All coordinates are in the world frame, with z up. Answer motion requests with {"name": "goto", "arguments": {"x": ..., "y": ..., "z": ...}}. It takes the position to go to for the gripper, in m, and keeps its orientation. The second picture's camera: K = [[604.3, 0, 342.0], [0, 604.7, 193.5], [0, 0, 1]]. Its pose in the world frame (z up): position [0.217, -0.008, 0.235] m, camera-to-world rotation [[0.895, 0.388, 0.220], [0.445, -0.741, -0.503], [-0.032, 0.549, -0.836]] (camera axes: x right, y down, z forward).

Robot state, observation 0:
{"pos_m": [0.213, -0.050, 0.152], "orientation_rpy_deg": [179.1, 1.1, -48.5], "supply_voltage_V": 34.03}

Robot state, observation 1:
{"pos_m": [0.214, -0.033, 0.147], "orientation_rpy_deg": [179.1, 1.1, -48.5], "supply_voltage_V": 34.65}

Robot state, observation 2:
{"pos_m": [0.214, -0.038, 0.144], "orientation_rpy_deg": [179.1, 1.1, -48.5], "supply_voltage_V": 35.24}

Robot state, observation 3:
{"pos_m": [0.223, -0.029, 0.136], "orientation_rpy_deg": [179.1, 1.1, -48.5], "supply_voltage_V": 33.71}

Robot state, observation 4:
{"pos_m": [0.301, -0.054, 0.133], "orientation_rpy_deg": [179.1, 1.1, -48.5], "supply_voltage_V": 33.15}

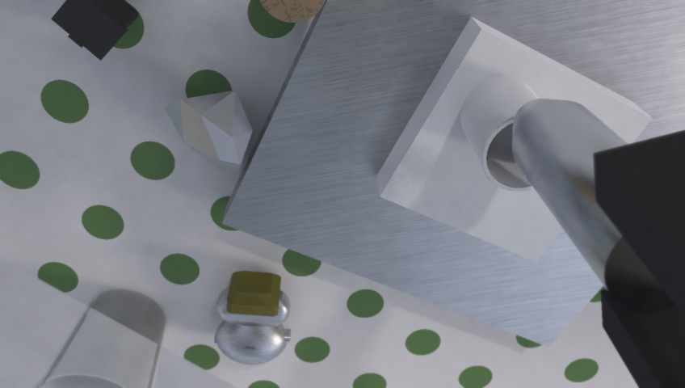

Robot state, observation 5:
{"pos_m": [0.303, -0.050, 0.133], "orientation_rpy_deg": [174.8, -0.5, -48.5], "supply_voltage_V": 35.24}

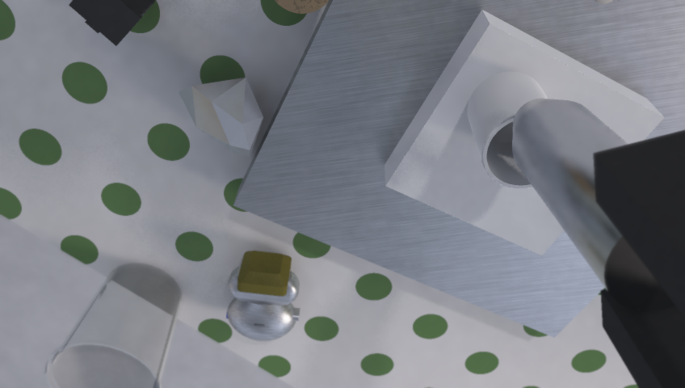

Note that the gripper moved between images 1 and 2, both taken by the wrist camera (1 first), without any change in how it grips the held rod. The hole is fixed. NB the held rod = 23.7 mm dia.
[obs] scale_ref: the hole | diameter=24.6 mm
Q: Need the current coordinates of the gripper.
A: [0.303, -0.050, 0.133]
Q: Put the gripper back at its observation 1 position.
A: {"name": "goto", "arguments": {"x": 0.214, "y": -0.033, "z": 0.147}}
